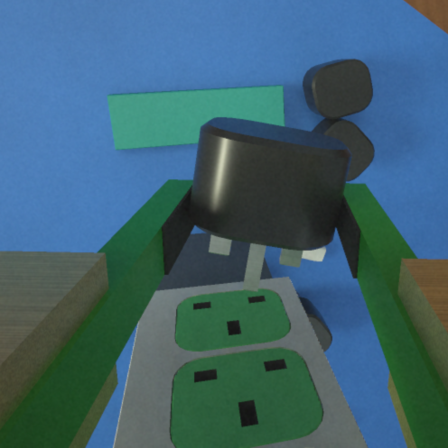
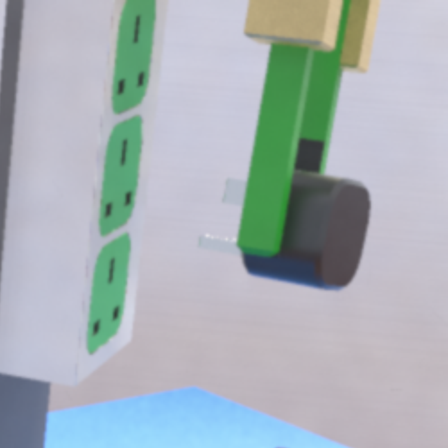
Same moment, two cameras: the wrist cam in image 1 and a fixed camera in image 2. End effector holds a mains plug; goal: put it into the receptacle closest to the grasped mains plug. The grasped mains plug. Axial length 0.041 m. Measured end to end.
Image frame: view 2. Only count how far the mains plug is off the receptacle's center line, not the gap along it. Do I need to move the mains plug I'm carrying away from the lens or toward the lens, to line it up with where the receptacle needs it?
I need to move it away from the lens.

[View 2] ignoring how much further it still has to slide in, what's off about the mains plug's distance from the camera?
it's too close

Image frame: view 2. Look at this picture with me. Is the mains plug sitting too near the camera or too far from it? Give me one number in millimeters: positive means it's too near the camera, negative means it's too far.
+3 mm

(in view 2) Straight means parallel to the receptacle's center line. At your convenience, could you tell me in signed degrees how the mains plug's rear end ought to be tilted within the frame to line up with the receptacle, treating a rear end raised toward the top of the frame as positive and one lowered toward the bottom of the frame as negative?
+1.6°

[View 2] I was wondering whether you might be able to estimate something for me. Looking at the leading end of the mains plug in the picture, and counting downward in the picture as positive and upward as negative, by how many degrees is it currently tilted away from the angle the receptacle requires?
-1.6°

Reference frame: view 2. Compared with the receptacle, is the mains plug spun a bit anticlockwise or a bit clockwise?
clockwise

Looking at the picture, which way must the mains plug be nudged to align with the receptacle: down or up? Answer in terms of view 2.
Up

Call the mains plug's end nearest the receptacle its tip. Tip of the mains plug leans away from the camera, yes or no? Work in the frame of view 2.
Yes
